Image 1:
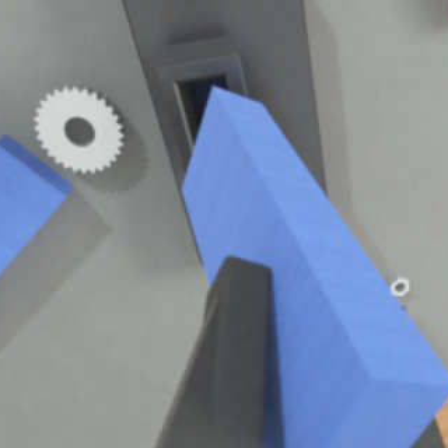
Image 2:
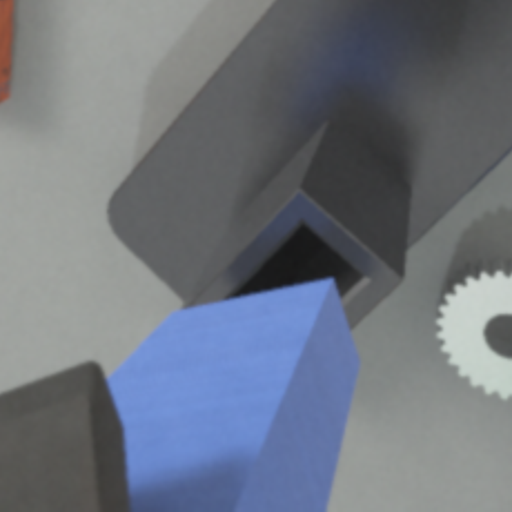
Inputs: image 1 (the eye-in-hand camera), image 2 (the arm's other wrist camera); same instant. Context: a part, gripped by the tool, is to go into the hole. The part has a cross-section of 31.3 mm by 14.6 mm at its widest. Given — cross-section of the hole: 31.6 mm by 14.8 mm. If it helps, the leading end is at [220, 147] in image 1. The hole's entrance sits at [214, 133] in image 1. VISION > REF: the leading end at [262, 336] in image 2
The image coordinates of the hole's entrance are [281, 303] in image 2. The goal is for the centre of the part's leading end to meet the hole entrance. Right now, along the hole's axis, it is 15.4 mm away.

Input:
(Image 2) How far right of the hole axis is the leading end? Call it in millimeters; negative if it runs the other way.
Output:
-1
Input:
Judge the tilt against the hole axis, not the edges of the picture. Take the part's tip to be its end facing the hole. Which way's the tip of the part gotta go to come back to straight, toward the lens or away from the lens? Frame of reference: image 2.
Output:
Toward
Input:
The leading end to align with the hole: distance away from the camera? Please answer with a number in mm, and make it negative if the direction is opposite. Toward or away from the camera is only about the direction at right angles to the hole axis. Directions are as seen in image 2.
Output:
+1
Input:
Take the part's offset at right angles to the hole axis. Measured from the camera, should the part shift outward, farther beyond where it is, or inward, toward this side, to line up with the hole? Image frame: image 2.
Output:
Outward
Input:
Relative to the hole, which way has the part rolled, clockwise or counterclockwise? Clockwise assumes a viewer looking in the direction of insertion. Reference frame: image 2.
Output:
Clockwise
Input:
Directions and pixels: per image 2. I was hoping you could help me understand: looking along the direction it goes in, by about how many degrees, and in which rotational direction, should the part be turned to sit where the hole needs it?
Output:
31° counterclockwise
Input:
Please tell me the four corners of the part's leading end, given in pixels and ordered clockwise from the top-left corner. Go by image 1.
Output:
[212, 86], [261, 103], [227, 201], [181, 189]
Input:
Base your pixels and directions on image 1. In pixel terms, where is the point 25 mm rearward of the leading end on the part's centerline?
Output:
[238, 186]
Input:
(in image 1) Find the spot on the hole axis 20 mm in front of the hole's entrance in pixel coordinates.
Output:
[216, 152]
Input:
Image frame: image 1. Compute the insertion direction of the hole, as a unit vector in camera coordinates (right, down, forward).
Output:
[-0.17, -0.57, 0.80]
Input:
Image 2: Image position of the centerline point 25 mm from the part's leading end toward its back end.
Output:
[232, 387]
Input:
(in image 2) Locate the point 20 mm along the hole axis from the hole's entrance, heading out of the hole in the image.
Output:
[262, 356]
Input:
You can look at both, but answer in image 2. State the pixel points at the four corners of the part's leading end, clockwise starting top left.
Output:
[172, 311], [332, 278], [360, 362], [195, 390]
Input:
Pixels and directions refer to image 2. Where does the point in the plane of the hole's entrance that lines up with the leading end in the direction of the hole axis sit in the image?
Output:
[277, 297]
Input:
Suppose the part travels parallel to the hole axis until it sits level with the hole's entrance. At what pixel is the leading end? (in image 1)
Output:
[218, 134]
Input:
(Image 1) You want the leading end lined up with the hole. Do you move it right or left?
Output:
Left
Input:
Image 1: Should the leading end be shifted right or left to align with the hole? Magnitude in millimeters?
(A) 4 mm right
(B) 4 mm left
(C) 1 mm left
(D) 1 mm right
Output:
C
